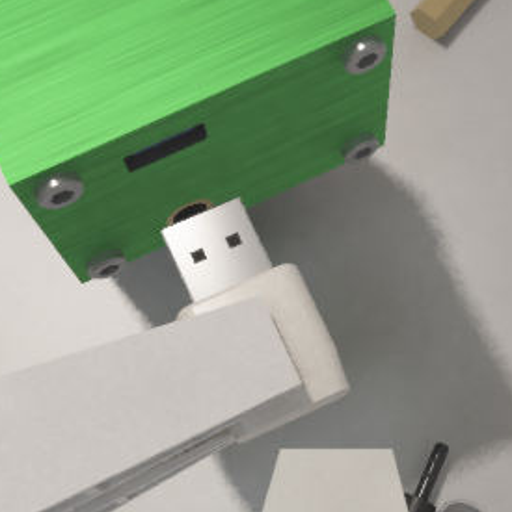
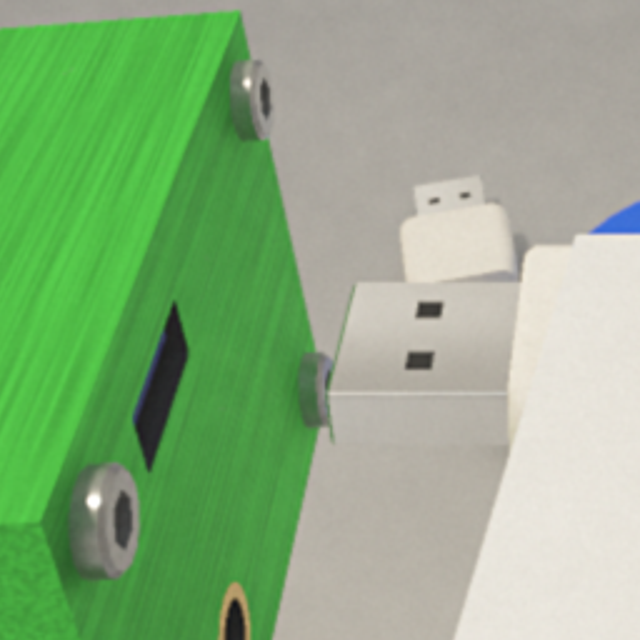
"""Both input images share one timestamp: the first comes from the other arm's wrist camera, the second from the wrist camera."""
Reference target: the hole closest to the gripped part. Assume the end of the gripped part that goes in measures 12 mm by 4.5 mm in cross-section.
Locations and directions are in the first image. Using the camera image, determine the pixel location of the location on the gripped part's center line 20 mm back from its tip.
(259, 343)
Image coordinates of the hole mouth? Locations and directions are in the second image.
(162, 383)
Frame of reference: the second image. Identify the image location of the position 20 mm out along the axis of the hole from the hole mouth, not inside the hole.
(455, 362)
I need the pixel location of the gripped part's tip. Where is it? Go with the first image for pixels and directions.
(201, 217)
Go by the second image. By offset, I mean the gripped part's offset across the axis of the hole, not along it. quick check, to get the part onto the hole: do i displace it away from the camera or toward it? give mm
away from the camera, 1 mm
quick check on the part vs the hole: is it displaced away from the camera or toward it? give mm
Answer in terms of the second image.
toward the camera, 1 mm
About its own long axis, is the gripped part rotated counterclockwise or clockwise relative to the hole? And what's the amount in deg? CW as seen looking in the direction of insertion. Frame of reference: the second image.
0°
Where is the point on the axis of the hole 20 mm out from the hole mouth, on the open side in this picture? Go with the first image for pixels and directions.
(224, 264)
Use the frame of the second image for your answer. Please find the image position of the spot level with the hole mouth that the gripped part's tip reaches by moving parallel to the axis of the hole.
(159, 374)
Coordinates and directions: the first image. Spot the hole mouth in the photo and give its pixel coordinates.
(166, 147)
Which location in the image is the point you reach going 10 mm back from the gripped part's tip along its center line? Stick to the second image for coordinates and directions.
(490, 361)
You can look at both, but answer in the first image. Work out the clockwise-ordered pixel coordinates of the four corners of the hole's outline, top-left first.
(122, 158), (203, 121), (208, 138), (129, 173)
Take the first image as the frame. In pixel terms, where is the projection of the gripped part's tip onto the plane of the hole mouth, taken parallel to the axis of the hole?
(164, 145)
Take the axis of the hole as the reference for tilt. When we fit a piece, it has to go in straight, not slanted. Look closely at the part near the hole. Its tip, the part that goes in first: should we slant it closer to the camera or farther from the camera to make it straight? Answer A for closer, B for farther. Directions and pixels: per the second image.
B
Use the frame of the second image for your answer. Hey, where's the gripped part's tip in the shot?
(342, 361)
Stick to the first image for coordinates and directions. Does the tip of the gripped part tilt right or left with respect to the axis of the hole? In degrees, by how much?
Right, 2°
